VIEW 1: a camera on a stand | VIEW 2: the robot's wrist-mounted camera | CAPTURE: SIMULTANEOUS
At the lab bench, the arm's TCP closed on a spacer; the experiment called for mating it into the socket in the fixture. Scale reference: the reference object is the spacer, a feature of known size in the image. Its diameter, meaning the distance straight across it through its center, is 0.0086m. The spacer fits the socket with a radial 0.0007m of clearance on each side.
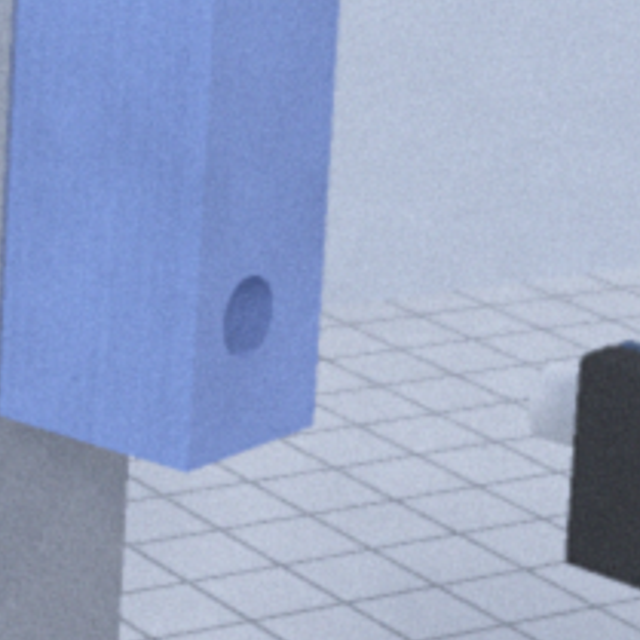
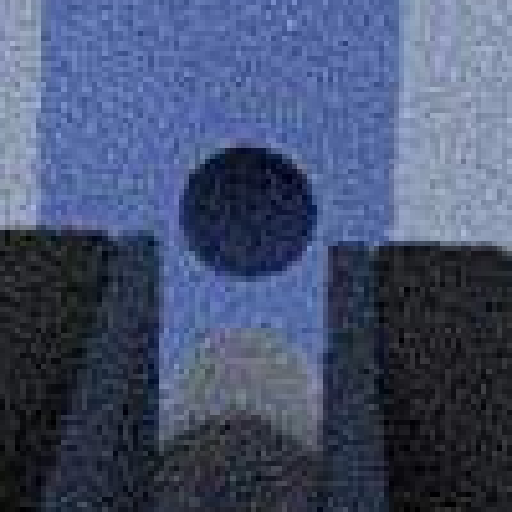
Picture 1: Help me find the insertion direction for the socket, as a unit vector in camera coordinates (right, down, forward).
[-0.78, -0.13, 0.61]

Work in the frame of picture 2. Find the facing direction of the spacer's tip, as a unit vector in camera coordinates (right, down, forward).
[0.01, -0.24, 0.97]

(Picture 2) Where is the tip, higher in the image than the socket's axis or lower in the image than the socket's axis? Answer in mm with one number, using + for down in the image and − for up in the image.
+0.1

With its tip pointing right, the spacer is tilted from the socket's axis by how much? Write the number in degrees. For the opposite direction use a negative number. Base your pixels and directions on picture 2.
0.0

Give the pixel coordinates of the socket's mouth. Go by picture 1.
[248, 316]

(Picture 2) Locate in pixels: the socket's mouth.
[247, 213]

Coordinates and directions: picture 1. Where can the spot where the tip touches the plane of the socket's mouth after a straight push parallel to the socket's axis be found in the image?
[242, 317]

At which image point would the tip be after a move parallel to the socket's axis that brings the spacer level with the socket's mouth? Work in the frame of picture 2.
[263, 215]

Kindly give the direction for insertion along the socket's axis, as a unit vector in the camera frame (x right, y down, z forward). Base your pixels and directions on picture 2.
[0.01, -0.24, 0.97]

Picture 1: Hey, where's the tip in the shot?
[548, 400]

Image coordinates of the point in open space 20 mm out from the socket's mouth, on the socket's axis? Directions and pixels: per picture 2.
[238, 289]

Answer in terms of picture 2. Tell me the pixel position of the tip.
[245, 400]

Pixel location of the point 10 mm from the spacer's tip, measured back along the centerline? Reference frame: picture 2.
[239, 459]

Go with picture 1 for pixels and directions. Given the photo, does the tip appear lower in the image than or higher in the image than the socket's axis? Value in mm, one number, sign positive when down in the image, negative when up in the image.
+0.3
